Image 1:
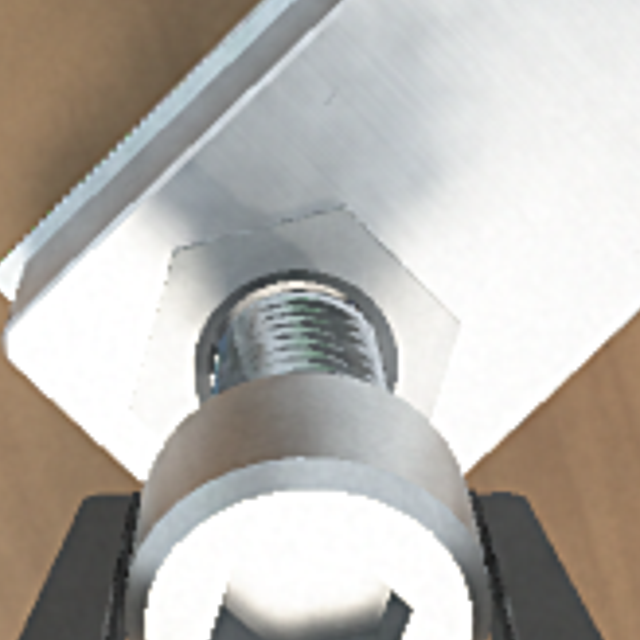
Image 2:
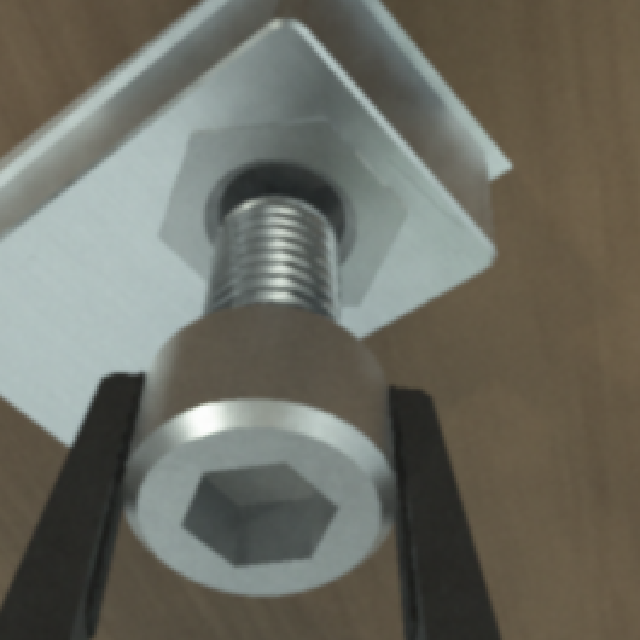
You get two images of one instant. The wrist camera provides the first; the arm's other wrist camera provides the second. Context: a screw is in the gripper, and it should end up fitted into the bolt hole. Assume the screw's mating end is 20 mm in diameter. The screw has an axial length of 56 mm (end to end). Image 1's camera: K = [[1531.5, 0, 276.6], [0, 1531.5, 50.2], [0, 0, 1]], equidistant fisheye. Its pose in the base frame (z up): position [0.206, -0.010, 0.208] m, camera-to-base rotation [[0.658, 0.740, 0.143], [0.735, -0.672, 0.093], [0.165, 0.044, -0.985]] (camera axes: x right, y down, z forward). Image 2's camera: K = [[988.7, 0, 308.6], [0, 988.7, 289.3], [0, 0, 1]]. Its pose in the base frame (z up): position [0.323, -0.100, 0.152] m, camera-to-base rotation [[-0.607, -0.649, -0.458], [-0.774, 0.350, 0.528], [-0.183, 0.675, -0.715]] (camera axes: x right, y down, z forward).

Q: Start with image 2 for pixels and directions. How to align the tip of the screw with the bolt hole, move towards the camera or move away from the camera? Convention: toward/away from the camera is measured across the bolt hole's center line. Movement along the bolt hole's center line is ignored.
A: Towards
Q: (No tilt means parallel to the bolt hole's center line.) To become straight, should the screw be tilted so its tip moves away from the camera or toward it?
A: It should be tilted so its tip moves toward the camera.
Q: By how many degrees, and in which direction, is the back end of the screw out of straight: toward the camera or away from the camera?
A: 5°, toward the camera
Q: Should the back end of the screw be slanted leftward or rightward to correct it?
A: It should be slanted leftward.
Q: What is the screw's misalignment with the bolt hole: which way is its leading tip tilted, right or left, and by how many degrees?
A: Left, 4 degrees
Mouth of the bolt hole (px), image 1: (296, 369)
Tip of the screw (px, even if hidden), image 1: (299, 364)
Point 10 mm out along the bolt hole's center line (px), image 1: (304, 398)
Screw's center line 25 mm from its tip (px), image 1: (303, 463)
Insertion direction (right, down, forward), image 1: [-0.08, -0.13, 0.99]
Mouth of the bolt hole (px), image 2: (280, 225)
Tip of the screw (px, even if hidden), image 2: (276, 247)
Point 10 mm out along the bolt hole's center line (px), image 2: (272, 263)
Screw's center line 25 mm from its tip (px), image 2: (270, 345)
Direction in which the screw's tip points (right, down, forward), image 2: [0.01, -0.57, 0.82]
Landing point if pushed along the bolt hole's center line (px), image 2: (279, 234)
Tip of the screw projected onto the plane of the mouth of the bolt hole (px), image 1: (296, 355)
